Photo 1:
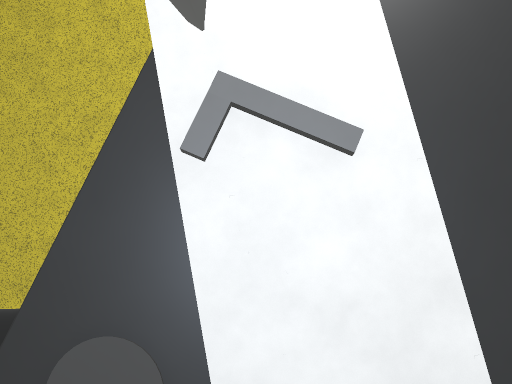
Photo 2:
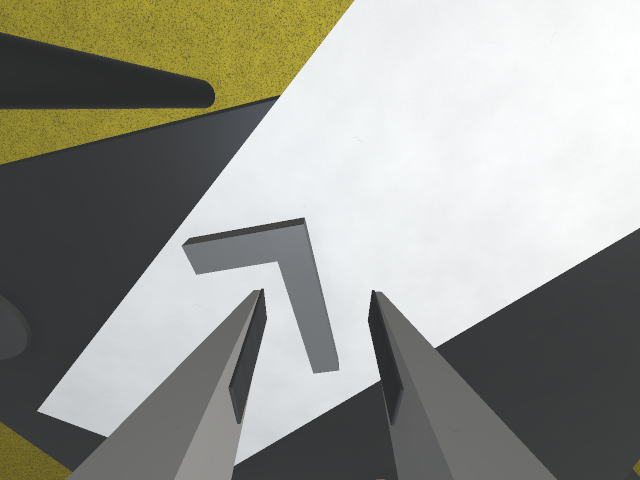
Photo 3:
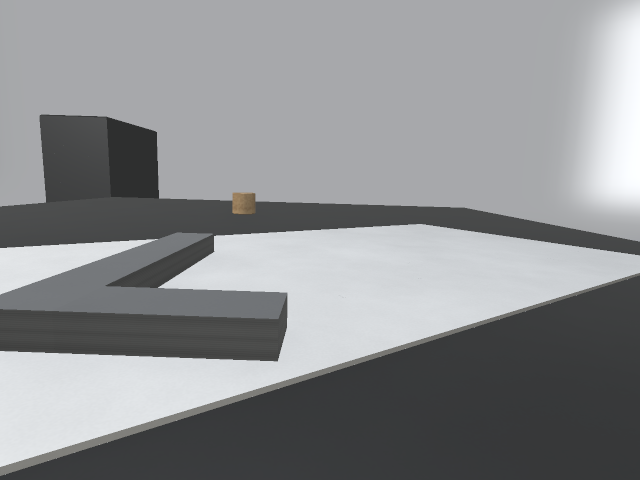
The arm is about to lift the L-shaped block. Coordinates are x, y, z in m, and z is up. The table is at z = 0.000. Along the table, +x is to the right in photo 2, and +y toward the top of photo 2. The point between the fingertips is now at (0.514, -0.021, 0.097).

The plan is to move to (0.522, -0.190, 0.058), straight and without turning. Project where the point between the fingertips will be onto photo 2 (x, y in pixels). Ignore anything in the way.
(328, 433)

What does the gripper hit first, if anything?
Nothing
